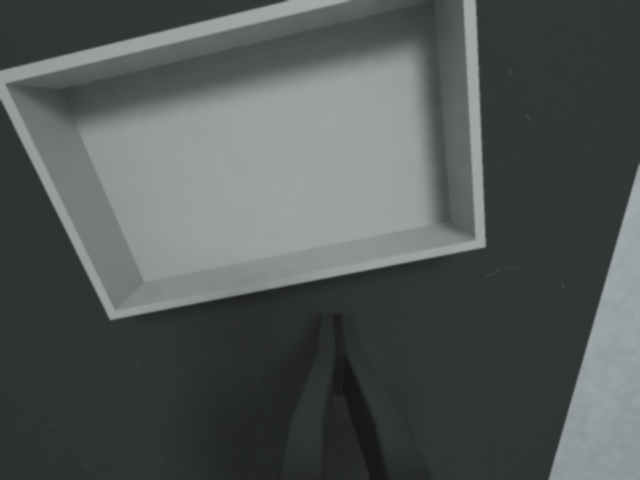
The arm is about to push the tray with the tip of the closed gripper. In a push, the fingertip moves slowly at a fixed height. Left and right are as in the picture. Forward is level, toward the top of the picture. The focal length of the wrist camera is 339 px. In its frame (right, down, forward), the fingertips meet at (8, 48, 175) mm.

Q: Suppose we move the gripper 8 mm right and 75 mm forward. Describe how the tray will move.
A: It slides, and turns counterclockwise by about 25° (seen from above).

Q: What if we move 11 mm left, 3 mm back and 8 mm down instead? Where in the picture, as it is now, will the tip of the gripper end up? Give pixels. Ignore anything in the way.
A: (314, 328)

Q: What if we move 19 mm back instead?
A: (335, 362)
